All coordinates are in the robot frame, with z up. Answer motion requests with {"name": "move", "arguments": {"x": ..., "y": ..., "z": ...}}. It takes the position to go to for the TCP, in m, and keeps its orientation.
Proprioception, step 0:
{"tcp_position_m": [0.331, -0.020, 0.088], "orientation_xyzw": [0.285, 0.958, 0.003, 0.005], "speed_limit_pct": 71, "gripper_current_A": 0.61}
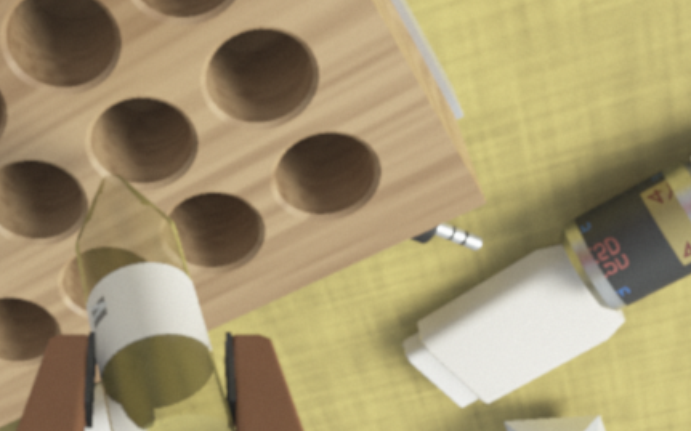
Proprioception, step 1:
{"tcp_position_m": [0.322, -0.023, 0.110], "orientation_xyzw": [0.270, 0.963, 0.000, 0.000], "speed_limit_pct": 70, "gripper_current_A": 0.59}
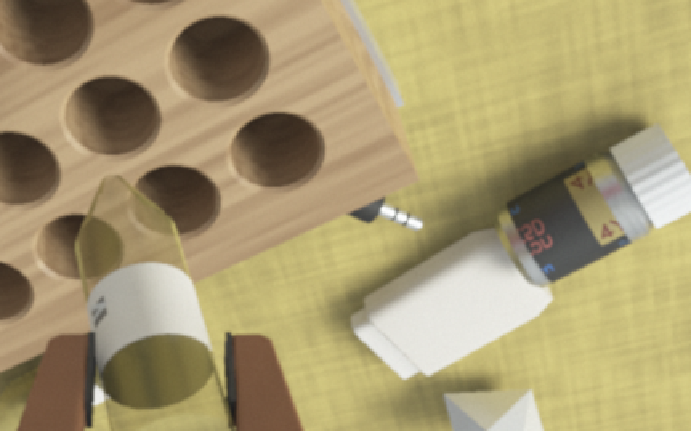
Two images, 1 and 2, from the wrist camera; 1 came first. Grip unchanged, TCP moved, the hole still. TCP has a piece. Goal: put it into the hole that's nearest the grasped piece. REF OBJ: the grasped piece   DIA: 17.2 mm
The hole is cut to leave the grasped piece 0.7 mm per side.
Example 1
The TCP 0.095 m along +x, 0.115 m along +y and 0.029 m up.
{"name": "move", "arguments": {"x": 0.417, "y": 0.092, "z": 0.139}}
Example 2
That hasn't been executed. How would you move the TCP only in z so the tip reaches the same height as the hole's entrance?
{"name": "move", "arguments": {"x": 0.322, "y": -0.023, "z": 0.081}}
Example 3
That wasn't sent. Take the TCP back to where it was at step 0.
{"name": "move", "arguments": {"x": 0.331, "y": -0.020, "z": 0.088}}
